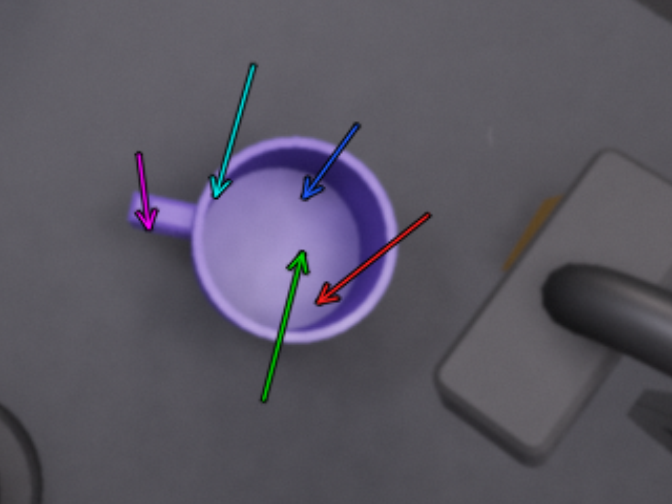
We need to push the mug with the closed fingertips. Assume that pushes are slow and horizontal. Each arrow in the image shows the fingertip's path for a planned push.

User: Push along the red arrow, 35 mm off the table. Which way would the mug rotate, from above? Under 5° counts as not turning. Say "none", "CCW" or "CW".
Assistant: CW
